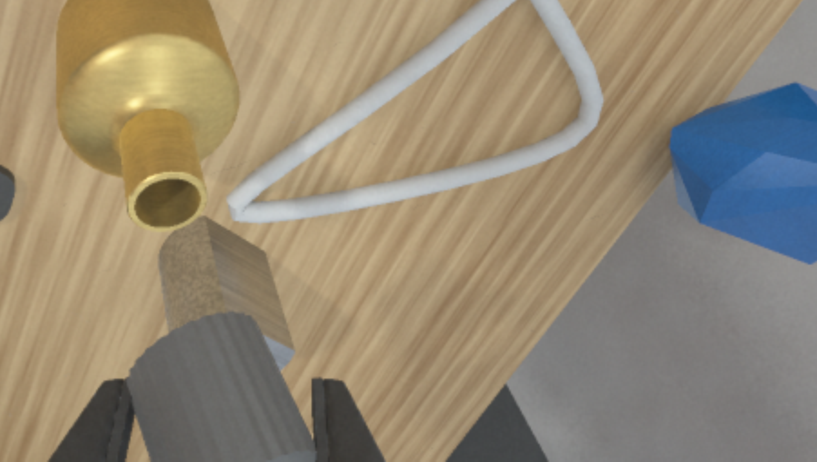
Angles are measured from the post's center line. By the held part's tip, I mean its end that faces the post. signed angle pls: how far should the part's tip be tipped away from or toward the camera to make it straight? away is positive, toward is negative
+8°
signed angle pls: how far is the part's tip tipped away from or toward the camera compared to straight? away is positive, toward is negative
-8°
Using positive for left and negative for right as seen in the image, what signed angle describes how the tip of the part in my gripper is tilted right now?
11°
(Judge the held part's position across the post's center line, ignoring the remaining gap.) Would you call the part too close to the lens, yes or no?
No
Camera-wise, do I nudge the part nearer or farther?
nearer
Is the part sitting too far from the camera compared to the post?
Yes
